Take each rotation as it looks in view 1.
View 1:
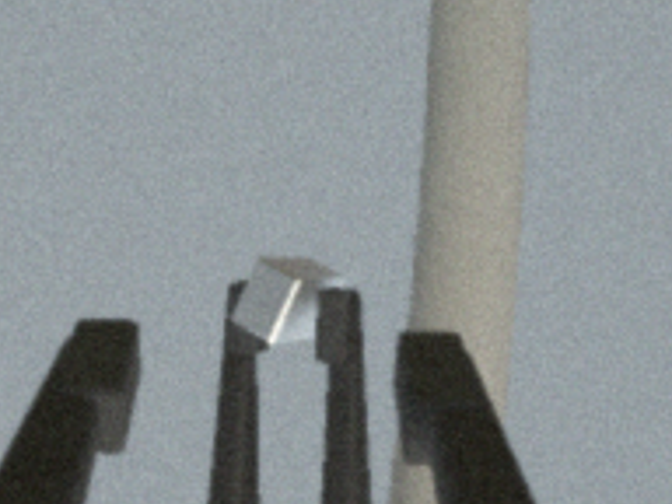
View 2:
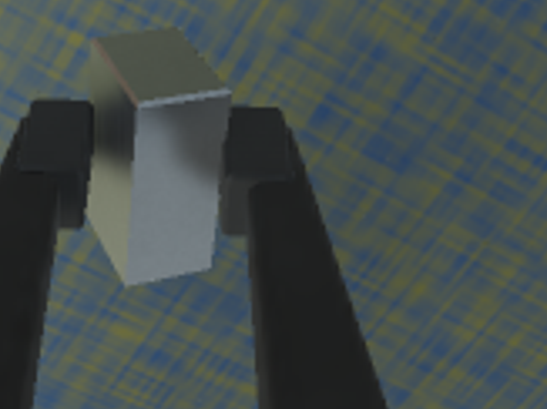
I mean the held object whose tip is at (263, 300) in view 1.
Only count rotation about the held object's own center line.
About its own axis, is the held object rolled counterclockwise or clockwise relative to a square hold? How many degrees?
Clockwise, 23°
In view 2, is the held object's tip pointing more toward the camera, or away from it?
Away
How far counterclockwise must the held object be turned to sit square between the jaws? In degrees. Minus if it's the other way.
23
